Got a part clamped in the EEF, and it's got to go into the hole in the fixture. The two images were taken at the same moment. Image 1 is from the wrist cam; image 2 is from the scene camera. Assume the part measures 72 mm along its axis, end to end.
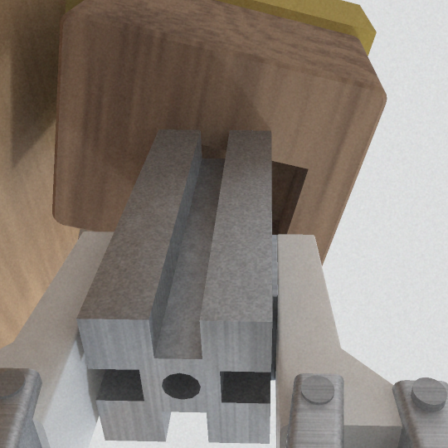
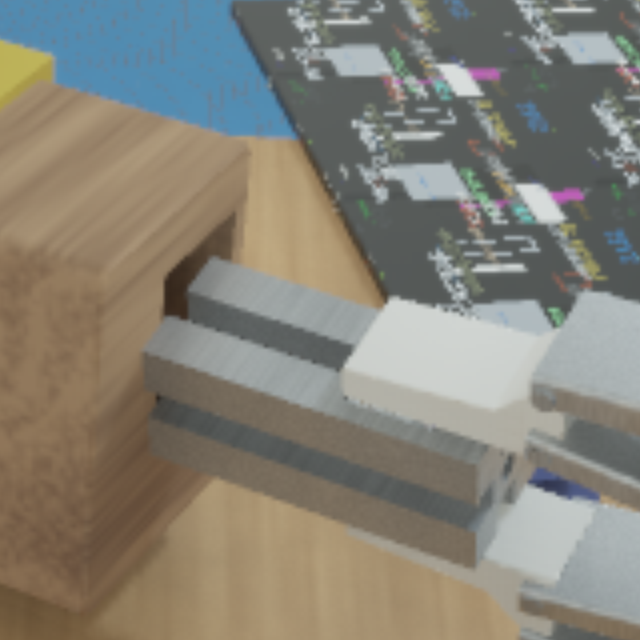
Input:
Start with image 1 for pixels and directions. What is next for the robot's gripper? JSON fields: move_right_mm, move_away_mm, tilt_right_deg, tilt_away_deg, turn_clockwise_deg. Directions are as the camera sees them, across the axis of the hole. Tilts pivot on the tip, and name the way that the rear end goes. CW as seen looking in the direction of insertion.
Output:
{"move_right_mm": 7.6, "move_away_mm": 7.1, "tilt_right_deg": 0, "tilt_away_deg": 1, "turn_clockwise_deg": 13}
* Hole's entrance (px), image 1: (240, 203)
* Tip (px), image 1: (217, 179)
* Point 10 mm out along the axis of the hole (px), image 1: (238, 222)
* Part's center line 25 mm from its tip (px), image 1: (208, 229)
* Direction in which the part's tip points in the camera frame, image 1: [0.02, -0.53, 0.85]
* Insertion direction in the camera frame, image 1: [0.03, -0.53, 0.84]
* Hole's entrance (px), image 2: (196, 307)
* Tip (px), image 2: (181, 355)
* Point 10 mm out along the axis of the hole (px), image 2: (240, 321)
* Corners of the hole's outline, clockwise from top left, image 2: (165, 275), (236, 208), (225, 336), (155, 407)
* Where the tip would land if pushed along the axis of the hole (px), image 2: (179, 355)
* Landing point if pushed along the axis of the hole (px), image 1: (217, 178)
